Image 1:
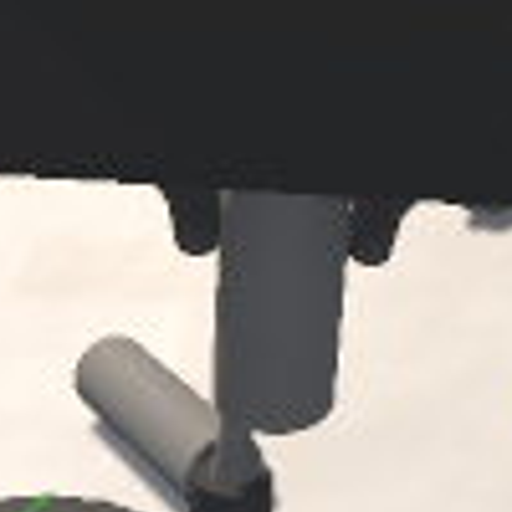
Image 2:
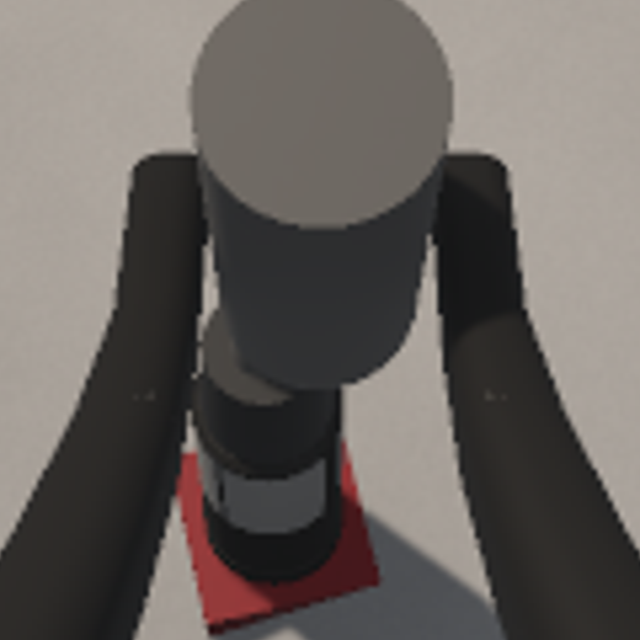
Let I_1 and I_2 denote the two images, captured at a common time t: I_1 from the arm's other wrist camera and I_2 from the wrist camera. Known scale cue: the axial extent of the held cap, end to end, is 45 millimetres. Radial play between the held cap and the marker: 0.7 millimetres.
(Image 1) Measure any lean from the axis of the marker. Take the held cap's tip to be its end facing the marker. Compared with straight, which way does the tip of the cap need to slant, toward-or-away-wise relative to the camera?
Toward the camera
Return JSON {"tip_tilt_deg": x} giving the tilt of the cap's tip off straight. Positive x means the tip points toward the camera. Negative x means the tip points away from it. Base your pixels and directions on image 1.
{"tip_tilt_deg": -9}
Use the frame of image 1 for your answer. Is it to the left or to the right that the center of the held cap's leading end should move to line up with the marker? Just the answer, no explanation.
left
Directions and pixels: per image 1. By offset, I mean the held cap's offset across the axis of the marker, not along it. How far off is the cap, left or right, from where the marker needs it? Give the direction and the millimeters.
4.0 mm right
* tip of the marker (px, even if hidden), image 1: (236, 409)
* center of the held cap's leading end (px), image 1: (272, 398)
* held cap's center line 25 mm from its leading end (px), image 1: (286, 205)
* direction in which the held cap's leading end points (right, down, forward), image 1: [-0.09, 0.87, 0.48]
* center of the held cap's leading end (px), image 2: (318, 293)
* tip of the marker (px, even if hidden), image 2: (261, 302)
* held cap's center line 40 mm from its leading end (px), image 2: (321, 127)
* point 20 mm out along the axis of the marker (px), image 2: (254, 186)
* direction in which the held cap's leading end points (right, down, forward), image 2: [0.00, 0.25, 0.97]
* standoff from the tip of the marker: 1.6 mm
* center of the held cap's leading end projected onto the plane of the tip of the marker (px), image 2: (318, 302)
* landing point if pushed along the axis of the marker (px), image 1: (272, 410)
